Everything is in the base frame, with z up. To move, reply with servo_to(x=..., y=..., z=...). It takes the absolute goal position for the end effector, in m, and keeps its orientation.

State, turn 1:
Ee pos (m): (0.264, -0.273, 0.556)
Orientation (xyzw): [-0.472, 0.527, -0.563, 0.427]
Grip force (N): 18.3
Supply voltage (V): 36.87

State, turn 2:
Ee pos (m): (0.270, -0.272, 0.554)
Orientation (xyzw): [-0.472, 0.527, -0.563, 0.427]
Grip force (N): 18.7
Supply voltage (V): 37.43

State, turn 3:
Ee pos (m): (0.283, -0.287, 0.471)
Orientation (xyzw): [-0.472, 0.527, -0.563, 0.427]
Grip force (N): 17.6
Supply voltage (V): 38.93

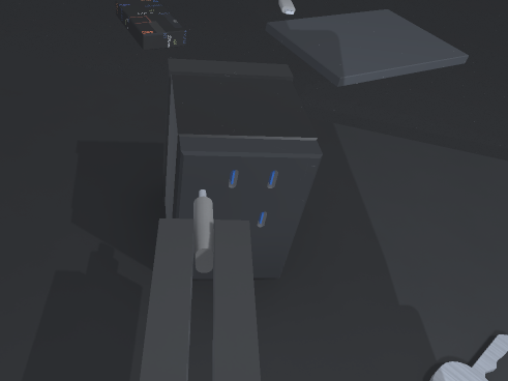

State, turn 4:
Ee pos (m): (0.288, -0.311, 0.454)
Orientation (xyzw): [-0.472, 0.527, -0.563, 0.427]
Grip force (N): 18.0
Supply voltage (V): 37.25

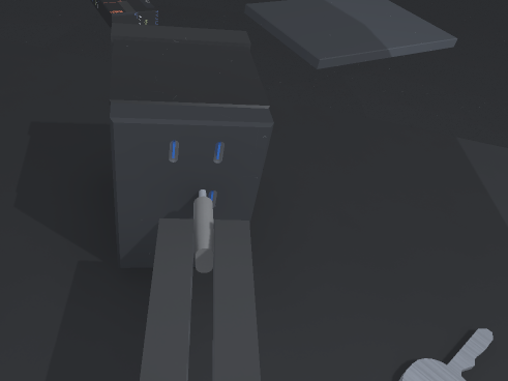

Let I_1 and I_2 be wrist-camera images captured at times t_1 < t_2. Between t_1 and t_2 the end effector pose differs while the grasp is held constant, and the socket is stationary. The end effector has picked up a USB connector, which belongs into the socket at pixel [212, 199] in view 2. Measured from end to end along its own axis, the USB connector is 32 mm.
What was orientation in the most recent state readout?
[-0.472, 0.527, -0.563, 0.427]
